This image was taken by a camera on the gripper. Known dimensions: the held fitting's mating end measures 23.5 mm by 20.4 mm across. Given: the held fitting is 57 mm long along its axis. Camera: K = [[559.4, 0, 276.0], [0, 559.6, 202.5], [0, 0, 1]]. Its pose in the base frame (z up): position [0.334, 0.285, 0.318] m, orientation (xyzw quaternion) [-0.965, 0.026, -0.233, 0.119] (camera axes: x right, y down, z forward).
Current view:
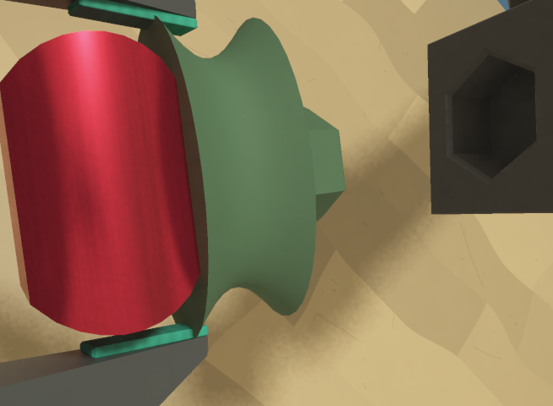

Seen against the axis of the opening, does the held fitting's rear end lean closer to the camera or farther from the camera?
Closer
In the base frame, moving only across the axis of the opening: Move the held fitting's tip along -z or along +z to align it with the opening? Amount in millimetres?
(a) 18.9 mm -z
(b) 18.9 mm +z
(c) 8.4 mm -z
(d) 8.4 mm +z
b
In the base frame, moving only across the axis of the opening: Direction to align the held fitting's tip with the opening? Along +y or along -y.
+y
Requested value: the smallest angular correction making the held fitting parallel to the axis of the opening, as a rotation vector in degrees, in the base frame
[0, -2, -7]
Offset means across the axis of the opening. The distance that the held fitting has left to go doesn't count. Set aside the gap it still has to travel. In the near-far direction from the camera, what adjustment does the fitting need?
Move it nearer the camera.
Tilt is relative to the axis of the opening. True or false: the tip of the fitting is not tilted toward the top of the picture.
False
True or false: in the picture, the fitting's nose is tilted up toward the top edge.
True
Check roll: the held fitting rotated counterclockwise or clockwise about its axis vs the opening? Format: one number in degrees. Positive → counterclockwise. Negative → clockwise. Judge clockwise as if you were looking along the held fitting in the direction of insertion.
-0.8
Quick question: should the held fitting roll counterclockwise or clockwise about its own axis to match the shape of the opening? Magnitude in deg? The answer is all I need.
0.8° counterclockwise
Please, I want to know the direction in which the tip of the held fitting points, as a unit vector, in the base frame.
[0.99, 0.13, 0.02]
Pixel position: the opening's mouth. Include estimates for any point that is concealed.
(486, 116)
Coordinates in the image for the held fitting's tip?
(315, 163)
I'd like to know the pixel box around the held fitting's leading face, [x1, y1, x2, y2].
[290, 111, 344, 214]
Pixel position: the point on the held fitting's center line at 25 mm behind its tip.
(201, 176)
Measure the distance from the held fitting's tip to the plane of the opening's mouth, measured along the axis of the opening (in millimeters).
29.3
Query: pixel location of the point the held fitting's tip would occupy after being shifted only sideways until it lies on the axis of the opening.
(361, 106)
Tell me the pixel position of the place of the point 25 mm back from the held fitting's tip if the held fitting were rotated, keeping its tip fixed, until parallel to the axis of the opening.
(197, 160)
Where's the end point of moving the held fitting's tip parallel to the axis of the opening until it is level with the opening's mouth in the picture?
(429, 166)
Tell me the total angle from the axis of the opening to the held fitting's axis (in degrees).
7.6
